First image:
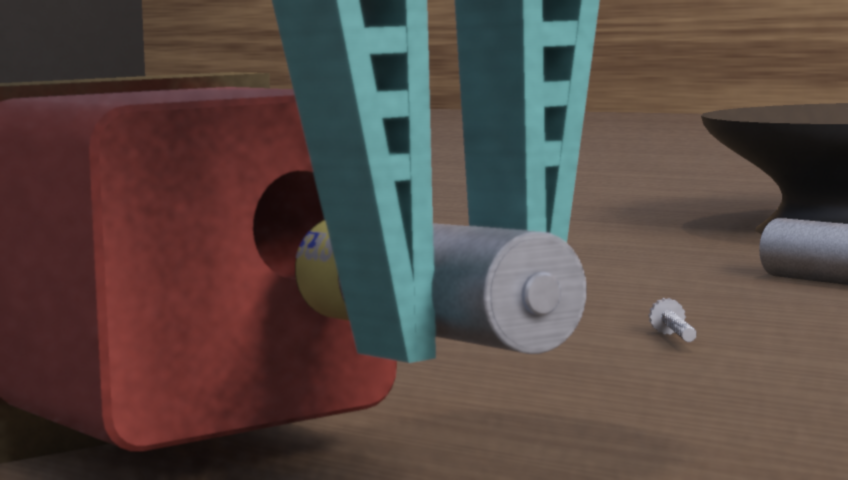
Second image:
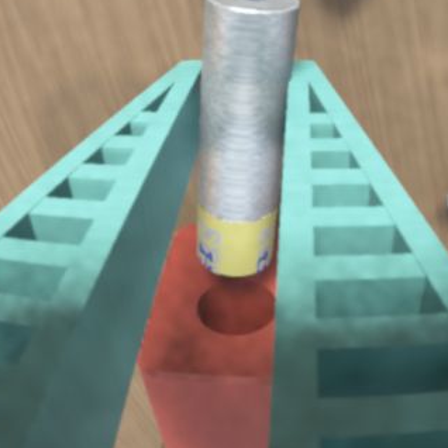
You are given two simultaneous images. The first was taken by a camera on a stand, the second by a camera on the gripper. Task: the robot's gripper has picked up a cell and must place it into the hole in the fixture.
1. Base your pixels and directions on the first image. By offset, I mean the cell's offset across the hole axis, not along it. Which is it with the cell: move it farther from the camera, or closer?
Move it closer to the camera, 1.6 mm.
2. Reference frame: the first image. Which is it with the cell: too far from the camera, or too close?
Too far from the camera, 1.6 mm.
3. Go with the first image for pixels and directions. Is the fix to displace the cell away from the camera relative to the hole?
No
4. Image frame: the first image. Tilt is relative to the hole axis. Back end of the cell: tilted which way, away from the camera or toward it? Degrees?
Toward the camera, 7°
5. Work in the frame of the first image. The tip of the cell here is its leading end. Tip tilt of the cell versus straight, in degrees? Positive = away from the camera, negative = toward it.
+7°
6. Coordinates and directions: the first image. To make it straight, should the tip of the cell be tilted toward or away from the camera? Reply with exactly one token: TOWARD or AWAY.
TOWARD
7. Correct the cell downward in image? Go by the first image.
No
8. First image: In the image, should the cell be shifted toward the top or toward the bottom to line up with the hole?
Toward the top
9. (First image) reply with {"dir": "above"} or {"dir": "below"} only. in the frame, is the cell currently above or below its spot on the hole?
{"dir": "below"}
